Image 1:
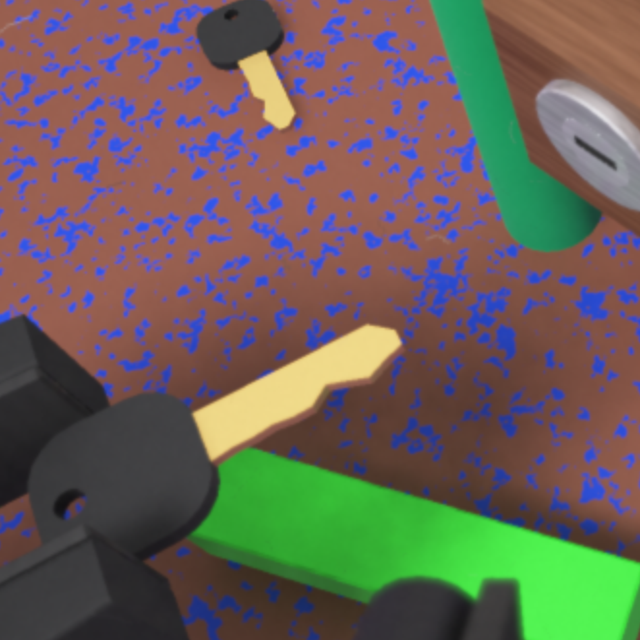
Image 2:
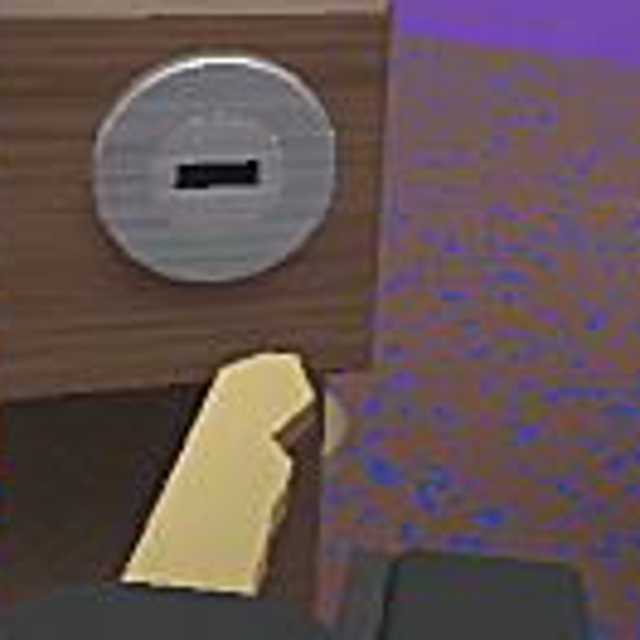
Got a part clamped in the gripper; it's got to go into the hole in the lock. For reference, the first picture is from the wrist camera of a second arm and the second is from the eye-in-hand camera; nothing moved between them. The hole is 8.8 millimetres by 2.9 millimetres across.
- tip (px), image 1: (399, 340)
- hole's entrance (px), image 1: (595, 153)
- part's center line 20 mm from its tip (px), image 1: (262, 411)
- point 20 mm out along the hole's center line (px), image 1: (507, 241)
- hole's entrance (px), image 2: (218, 174)
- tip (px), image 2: (281, 366)
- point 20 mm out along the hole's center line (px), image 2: (243, 261)
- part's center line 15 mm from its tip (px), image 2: (238, 479)
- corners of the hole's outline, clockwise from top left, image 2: (175, 164), (260, 160), (259, 185), (175, 189)
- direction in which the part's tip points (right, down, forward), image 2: [0.07, -0.28, 0.96]
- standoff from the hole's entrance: 41.5 mm
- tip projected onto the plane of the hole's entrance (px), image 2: (218, 158)
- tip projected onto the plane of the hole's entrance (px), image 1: (594, 146)
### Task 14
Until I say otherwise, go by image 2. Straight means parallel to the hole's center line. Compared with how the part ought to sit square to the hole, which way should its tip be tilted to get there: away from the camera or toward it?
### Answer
Toward it
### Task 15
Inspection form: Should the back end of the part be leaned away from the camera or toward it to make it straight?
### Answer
The back end should be leaned 7° away from the camera.
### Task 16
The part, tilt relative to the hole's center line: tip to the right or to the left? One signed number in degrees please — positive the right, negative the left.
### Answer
19
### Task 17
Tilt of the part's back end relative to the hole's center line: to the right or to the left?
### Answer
left
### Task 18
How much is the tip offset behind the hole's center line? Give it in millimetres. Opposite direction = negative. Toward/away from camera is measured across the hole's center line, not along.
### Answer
-1.8
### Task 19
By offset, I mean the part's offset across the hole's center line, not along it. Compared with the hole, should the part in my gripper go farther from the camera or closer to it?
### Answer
It should go farther from the camera.
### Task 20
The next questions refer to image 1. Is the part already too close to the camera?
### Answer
Yes
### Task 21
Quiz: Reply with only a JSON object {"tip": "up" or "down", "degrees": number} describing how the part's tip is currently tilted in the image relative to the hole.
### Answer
{"tip": "down", "degrees": 18}
